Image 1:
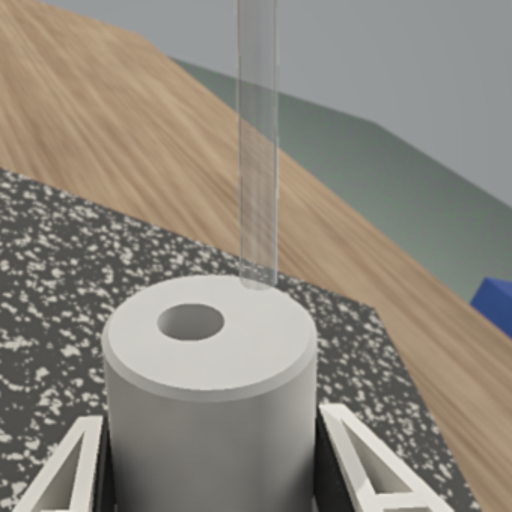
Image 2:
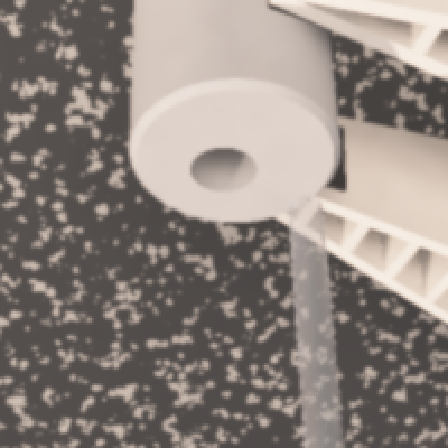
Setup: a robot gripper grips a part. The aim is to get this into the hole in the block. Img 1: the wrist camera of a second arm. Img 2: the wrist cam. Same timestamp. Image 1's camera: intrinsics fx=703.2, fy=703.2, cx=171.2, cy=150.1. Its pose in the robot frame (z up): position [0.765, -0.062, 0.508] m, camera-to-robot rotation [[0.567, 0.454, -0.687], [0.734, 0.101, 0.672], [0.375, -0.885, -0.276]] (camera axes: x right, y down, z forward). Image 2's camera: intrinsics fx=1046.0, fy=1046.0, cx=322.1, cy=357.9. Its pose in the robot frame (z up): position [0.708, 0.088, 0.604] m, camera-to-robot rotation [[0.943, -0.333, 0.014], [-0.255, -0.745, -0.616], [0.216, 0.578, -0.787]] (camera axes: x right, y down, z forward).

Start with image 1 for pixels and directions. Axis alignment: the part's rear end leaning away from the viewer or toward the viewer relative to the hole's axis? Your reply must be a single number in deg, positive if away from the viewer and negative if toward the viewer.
0
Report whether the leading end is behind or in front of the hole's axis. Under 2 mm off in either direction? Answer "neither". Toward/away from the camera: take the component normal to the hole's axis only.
In front
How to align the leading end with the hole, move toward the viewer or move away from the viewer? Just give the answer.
Away
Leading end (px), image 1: (258, 280)
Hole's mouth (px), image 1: (190, 321)
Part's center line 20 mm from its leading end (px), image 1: (257, 140)
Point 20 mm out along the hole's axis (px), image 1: (185, 200)
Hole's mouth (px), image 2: (223, 170)
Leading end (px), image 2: (305, 206)
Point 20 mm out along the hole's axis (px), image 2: (226, 276)
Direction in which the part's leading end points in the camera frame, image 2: [-0.07, -0.86, 0.50]
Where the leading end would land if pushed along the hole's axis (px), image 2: (300, 146)
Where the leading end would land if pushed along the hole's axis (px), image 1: (258, 354)
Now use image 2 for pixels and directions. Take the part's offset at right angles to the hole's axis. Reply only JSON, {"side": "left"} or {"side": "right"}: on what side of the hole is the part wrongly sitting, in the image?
{"side": "right"}
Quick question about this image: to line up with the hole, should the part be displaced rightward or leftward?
It should be displaced leftward.
